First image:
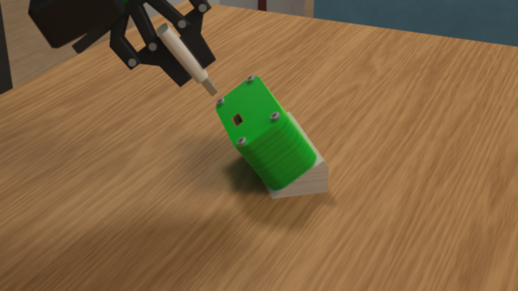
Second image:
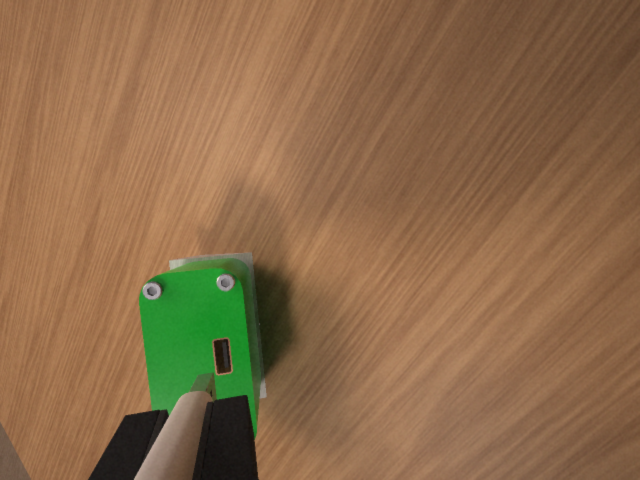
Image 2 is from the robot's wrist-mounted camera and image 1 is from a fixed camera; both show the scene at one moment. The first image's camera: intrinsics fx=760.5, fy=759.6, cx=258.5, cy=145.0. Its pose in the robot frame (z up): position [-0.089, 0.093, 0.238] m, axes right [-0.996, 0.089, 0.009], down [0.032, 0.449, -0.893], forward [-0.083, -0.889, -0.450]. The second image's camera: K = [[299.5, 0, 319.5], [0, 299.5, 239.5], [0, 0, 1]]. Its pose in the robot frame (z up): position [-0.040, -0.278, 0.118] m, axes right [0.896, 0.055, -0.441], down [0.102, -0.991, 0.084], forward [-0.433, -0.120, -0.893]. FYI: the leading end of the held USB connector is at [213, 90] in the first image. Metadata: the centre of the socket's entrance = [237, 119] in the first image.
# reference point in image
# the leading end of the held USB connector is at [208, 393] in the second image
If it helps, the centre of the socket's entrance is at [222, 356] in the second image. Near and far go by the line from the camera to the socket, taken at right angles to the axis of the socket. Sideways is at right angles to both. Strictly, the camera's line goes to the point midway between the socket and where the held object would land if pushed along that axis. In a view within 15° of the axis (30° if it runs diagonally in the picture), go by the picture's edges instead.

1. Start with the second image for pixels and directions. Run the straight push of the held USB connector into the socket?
Yes. It's lined up and straight, so push it straight in.
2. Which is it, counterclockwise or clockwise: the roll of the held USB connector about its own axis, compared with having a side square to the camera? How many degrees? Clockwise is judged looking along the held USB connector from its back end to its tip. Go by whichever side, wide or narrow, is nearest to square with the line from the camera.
counterclockwise, 27°
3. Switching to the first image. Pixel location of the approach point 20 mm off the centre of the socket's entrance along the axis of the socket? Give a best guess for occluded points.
[218, 97]
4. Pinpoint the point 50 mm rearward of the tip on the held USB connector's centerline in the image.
[162, 29]
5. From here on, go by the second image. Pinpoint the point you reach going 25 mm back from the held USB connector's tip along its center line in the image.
[181, 460]
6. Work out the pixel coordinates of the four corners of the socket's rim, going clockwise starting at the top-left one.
[213, 340], [227, 338], [231, 371], [217, 374]
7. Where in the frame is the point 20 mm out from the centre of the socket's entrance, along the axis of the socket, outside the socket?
[211, 383]
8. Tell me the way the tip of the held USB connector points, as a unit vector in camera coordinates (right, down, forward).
[-0.15, -0.03, 0.99]
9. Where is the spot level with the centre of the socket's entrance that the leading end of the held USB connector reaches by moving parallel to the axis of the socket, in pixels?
[223, 355]
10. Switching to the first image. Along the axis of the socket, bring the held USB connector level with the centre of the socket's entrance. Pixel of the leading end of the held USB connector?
[237, 120]
